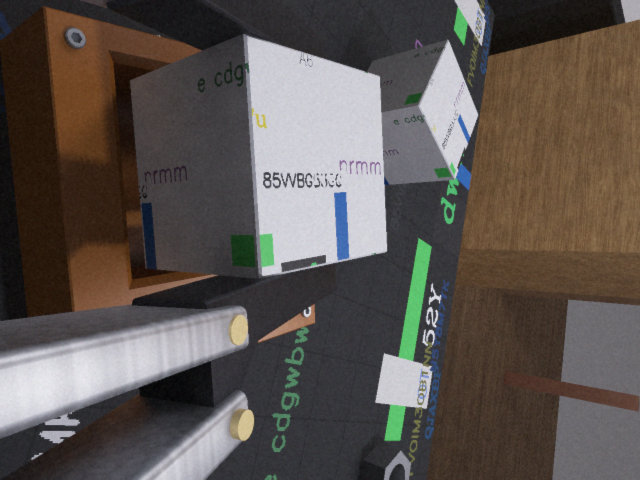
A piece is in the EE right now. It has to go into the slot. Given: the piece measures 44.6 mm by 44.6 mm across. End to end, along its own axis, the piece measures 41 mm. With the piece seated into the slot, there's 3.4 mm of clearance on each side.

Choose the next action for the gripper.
It's lined up and straight, so push it straight in.
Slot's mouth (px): [215, 173]
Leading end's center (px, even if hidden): [212, 176]
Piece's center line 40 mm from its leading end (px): [324, 162]
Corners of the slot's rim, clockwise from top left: [117, 60], [276, 92], [285, 254], [136, 280]
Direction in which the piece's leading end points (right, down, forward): [-0.76, -0.01, 0.65]
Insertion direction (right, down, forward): [-0.76, -0.01, 0.65]
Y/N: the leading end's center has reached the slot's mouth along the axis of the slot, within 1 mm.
Yes
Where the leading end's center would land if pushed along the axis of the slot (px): [212, 176]
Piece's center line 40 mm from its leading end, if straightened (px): [324, 162]
